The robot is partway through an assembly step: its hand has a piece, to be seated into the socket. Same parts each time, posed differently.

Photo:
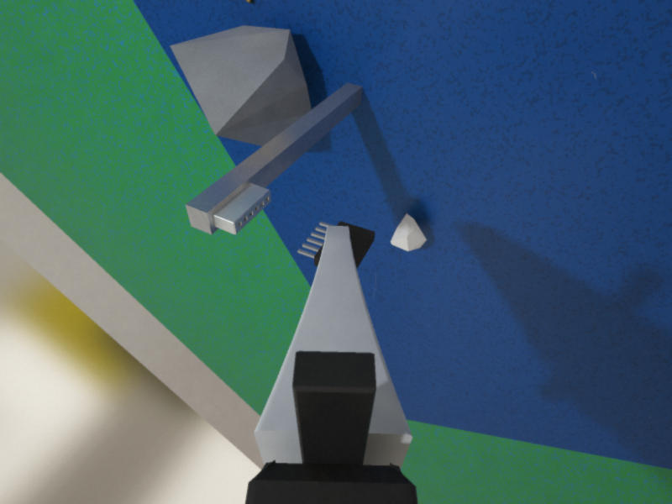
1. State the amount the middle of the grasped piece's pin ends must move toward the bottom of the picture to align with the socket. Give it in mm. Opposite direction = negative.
-1.2

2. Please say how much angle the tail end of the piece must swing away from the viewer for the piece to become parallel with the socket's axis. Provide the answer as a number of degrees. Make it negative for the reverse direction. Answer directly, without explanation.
0

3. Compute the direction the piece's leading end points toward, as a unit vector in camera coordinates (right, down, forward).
[-0.90, -0.31, 0.30]

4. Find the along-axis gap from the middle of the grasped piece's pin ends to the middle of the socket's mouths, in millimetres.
20.9

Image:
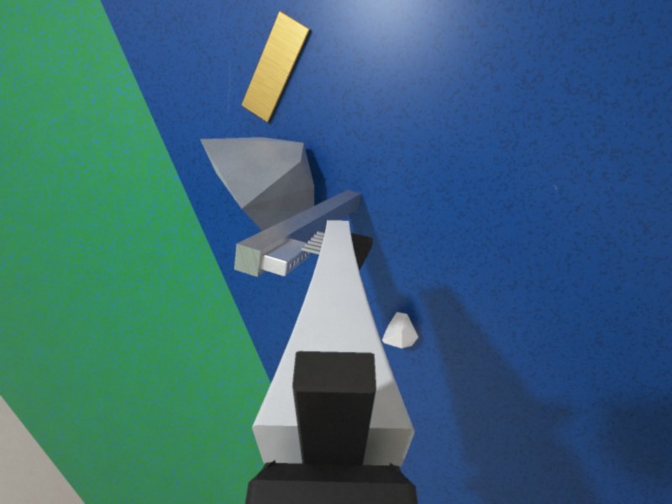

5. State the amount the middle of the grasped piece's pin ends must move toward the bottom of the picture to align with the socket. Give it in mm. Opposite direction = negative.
8.2

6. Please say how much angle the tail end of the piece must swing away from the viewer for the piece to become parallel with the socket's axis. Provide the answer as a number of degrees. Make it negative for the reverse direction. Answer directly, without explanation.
-3

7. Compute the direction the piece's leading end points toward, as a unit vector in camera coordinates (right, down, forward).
[-0.96, -0.22, 0.19]

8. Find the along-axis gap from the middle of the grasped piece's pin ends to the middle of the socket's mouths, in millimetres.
1.9

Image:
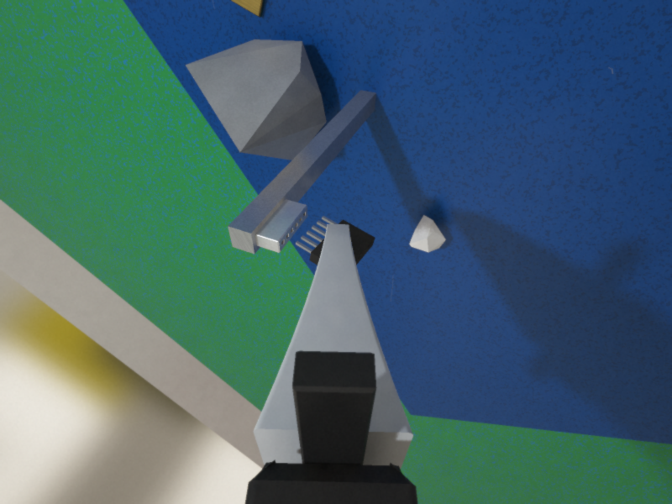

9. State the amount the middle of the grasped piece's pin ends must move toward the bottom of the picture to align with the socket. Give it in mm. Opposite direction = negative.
1.3

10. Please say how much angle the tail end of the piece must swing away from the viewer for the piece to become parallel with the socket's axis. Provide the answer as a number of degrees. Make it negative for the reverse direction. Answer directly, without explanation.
-1

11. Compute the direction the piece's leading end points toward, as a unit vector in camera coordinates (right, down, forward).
[-0.84, -0.49, 0.24]

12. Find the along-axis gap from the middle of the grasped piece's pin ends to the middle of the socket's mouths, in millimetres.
5.4

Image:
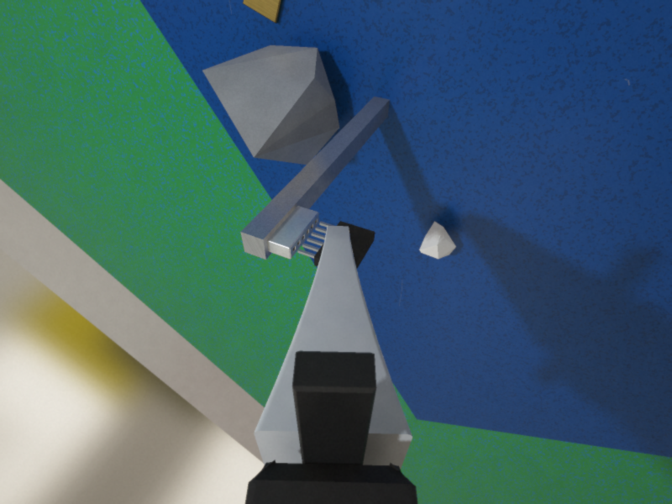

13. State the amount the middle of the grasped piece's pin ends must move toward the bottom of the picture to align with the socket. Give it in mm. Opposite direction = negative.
0.0

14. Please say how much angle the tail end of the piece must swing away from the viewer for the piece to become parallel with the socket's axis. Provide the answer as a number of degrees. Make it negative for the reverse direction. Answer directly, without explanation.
0

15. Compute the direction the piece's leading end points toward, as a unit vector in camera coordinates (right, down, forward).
[-0.90, -0.31, 0.30]

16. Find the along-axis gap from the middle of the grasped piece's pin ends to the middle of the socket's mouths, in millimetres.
1.8

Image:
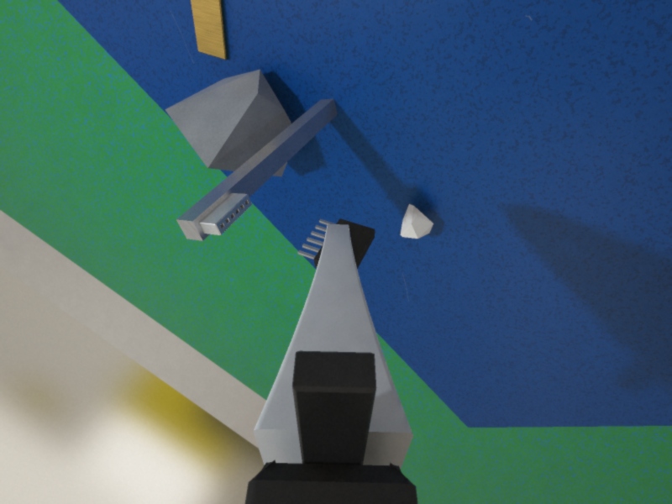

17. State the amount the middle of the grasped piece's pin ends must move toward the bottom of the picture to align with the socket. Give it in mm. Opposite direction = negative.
-5.9

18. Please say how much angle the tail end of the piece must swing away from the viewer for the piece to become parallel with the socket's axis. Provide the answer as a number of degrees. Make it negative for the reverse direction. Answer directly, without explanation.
-9

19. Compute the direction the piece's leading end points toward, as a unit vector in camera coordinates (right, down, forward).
[-0.90, -0.31, 0.30]

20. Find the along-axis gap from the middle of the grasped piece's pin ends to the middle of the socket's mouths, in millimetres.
38.3
